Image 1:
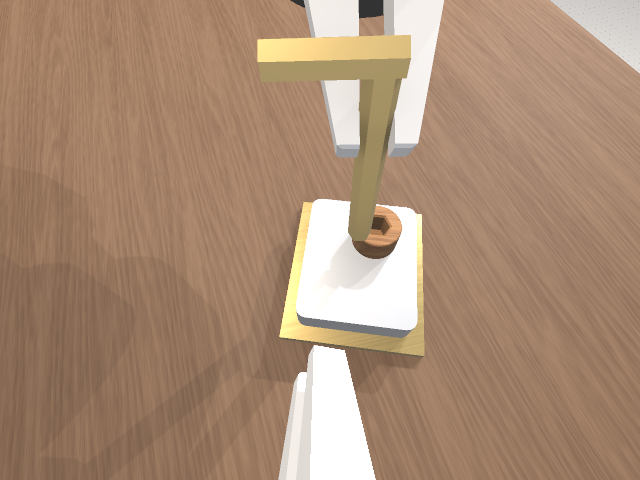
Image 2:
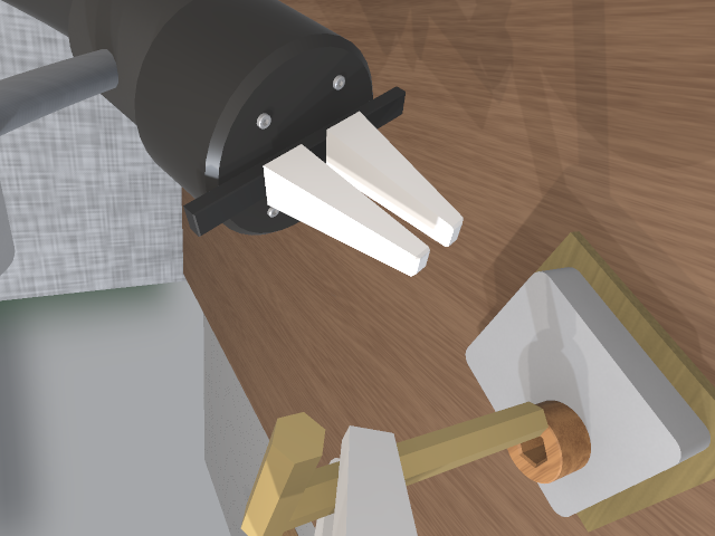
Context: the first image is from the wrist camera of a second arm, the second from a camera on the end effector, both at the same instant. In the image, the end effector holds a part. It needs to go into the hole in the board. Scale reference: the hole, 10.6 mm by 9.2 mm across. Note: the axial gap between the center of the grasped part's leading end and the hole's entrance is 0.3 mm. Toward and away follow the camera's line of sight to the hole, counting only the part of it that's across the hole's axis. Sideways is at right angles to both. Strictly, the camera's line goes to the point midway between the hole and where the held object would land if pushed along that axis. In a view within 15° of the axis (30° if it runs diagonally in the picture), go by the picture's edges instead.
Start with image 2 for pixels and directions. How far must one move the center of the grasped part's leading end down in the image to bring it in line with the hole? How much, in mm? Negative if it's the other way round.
6.5
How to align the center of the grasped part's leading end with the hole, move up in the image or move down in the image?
down
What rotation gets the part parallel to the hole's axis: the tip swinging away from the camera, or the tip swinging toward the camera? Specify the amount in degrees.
1.8° toward
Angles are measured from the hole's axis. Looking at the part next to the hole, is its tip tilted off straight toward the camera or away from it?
Its tip is tilted off away from the camera.
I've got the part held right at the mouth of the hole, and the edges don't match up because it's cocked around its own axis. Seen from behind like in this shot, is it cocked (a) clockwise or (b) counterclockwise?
b
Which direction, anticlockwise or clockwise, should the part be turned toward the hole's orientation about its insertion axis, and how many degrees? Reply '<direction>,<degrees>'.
clockwise,7.0
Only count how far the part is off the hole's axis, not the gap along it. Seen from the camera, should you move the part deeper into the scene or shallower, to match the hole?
Deeper
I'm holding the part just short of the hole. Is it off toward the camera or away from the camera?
It's off toward the camera.
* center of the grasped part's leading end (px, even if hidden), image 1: (359, 232)
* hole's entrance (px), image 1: (378, 225)
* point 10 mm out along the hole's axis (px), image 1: (382, 212)
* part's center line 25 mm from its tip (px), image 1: (363, 199)
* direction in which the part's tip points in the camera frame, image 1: [0.03, 0.48, 0.88]
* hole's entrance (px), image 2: (530, 446)
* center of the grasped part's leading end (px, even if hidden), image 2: (535, 418)
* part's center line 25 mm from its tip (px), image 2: (470, 440)
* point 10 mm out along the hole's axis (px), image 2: (505, 456)
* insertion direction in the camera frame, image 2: [0.87, -0.10, 0.49]
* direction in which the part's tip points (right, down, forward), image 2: [0.86, -0.08, 0.51]
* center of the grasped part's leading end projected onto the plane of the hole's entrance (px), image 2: (536, 418)
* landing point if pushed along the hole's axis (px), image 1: (358, 233)
